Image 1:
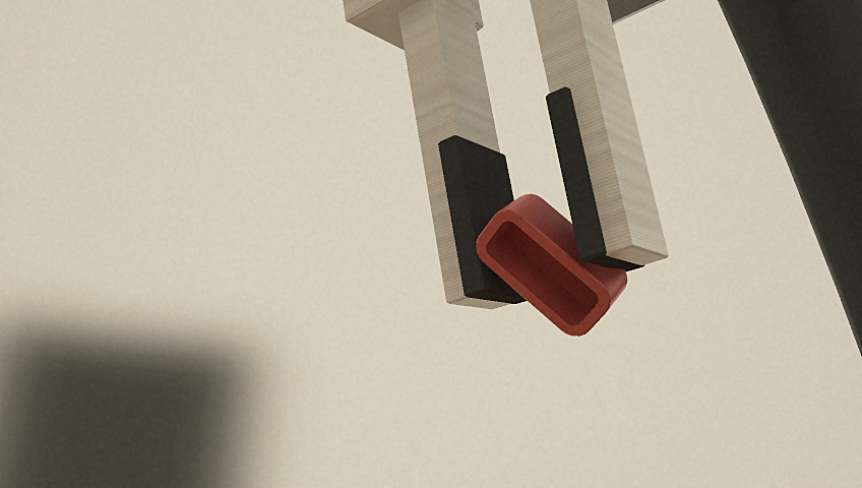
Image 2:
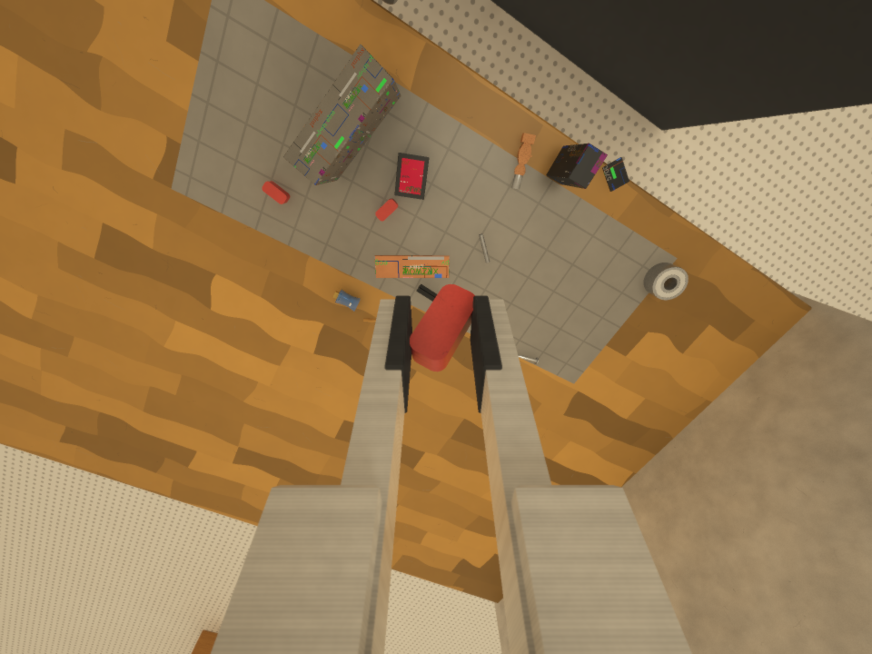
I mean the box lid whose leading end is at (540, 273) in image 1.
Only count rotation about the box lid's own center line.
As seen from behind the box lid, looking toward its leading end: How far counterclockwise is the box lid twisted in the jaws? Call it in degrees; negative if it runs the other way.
-29

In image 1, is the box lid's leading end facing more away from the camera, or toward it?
Toward

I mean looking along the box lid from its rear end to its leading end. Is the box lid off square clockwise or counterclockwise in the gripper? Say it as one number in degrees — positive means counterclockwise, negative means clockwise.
-29
